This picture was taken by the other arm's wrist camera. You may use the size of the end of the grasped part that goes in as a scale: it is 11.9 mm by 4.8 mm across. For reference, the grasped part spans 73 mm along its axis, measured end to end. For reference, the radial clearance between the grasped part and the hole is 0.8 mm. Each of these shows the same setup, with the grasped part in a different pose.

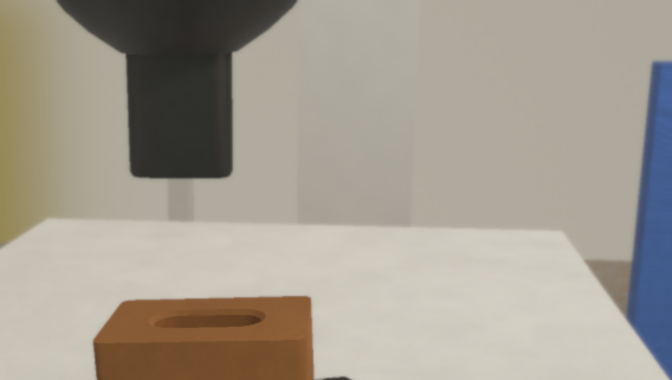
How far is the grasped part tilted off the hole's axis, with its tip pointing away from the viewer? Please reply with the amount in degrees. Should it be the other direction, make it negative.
+1

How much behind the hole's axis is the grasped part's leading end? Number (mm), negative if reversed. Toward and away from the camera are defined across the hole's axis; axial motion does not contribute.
-7
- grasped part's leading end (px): (181, 175)
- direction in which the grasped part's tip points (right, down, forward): [0.02, 0.96, 0.28]
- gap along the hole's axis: 19 mm

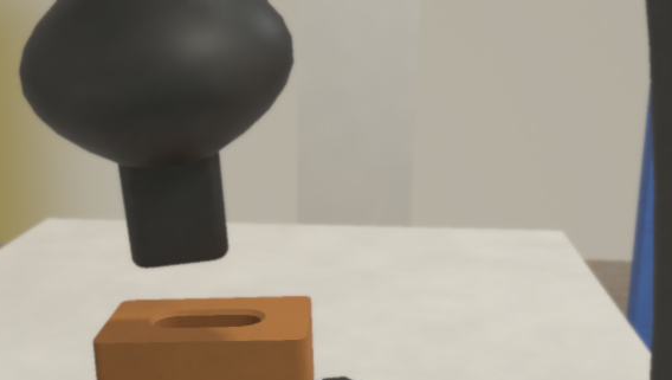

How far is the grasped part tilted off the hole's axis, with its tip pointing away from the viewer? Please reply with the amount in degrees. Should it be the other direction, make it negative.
+13

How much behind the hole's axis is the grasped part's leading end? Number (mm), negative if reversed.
-2
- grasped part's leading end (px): (180, 256)
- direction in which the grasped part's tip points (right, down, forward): [0.11, 0.88, 0.46]
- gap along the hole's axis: 9 mm

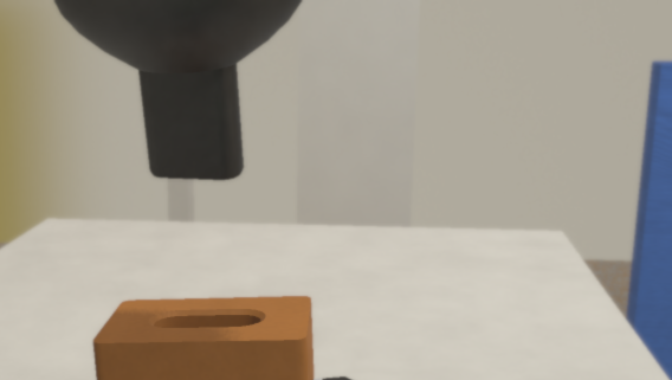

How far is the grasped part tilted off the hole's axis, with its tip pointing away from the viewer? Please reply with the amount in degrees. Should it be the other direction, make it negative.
+11

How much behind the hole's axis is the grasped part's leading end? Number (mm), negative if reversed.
+2
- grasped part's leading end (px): (196, 172)
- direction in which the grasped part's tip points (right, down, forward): [0.09, 0.90, 0.44]
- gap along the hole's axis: 18 mm

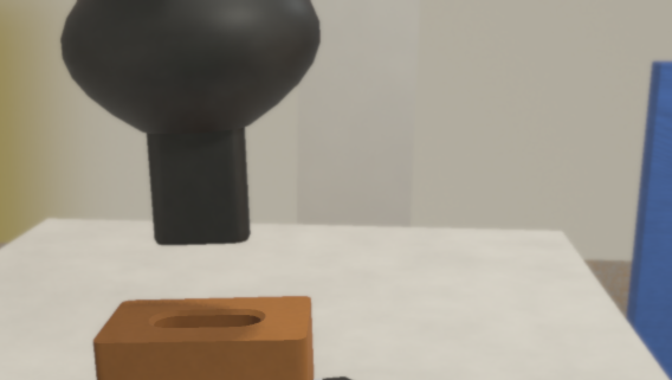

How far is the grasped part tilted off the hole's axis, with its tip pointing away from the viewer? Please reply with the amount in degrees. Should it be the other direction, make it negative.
0

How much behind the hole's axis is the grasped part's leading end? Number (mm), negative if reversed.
0
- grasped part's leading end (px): (202, 240)
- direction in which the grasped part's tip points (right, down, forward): [0.06, 0.97, 0.25]
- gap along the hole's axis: 10 mm

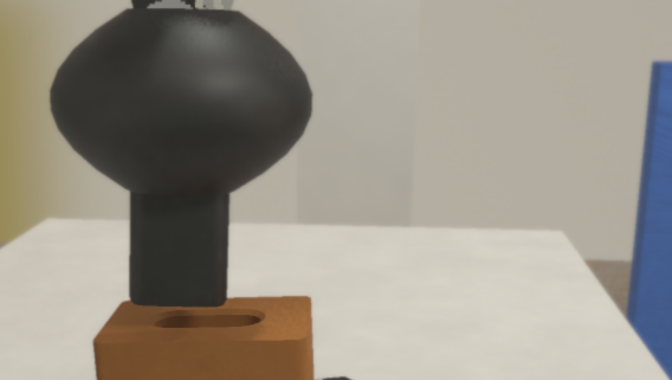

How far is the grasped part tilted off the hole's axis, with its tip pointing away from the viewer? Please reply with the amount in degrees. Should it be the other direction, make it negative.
-1

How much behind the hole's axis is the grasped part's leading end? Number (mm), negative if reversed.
-3
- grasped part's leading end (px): (178, 301)
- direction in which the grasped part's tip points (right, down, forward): [-0.02, 0.97, 0.23]
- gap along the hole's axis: 3 mm

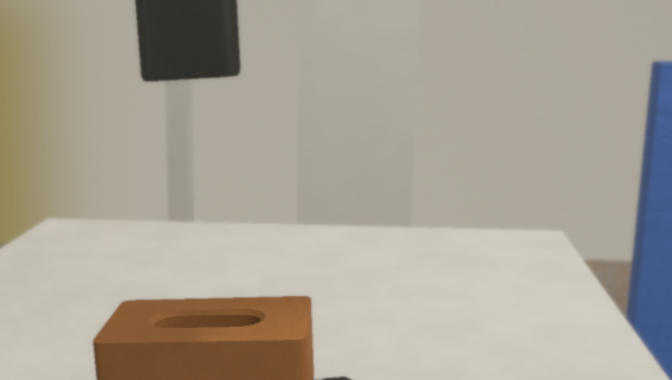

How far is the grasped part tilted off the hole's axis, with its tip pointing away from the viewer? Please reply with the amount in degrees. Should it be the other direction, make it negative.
0

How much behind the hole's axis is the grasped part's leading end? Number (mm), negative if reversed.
0
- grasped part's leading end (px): (191, 78)
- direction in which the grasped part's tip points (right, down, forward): [0.07, 0.97, 0.25]
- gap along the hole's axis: 30 mm

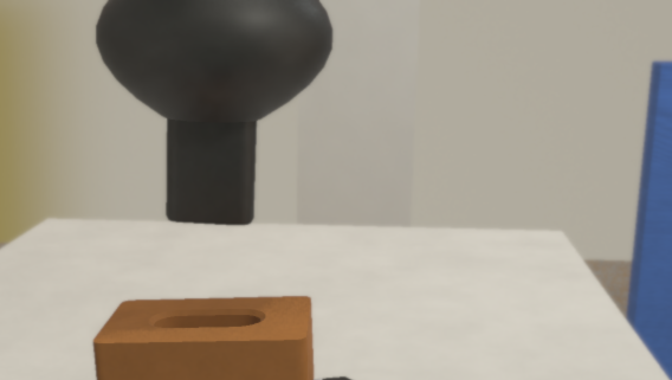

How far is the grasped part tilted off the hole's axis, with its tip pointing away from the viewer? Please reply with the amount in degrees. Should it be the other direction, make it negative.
+1

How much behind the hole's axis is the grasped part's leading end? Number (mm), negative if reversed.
+12
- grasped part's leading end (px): (209, 220)
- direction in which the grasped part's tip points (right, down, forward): [-0.02, 0.96, 0.27]
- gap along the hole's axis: 10 mm

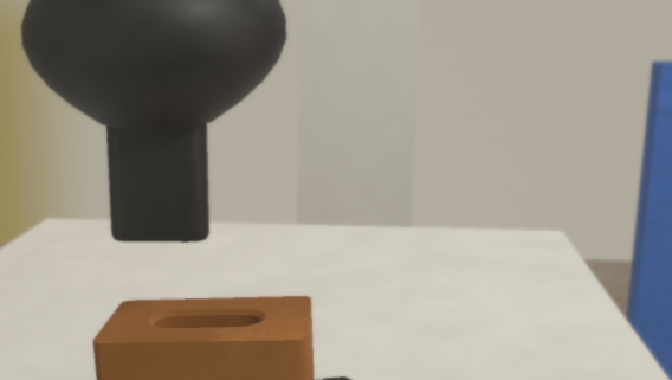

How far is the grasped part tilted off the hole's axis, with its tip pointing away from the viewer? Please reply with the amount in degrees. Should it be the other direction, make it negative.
0

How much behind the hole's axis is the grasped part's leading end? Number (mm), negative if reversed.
-3
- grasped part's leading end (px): (160, 238)
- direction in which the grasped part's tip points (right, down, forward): [0.03, 0.97, 0.26]
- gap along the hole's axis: 11 mm
